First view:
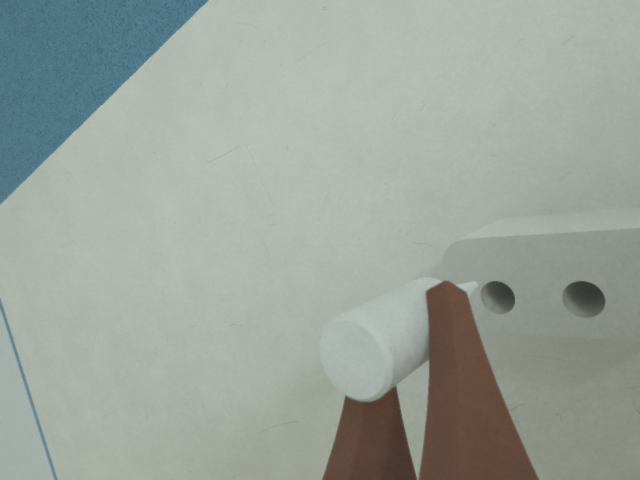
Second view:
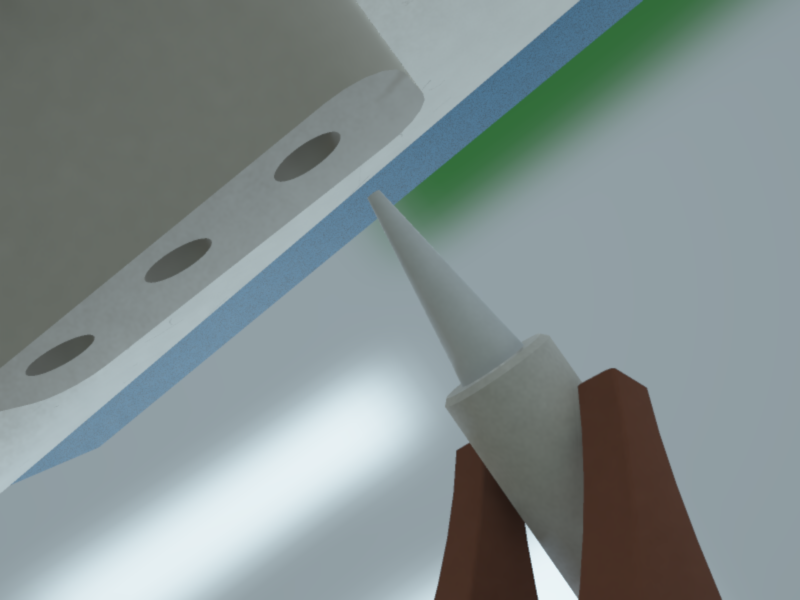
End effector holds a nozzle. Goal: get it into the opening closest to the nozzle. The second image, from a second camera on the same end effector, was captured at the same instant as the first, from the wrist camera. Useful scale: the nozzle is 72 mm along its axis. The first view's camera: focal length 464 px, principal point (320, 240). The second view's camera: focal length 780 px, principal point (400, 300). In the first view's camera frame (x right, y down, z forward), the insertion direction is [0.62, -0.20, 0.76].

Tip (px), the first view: (474, 284)
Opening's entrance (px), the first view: (497, 297)
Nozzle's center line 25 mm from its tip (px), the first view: (443, 303)
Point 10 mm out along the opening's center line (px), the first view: (487, 306)
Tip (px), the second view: (373, 194)
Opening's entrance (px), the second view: (307, 157)
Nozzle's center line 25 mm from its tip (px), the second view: (465, 326)
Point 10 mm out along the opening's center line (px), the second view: (345, 211)
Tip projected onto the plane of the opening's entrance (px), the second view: (341, 148)
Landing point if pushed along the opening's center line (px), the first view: (483, 277)
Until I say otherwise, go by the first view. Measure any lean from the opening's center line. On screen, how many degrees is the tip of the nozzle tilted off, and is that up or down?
3.1°, down
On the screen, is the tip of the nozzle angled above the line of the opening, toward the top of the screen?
No
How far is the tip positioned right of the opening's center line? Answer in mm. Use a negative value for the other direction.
-5
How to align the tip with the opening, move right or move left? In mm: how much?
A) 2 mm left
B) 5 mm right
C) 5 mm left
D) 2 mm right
B
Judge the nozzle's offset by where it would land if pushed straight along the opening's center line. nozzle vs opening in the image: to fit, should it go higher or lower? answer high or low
low
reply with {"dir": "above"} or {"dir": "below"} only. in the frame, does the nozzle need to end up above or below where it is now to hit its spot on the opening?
{"dir": "below"}
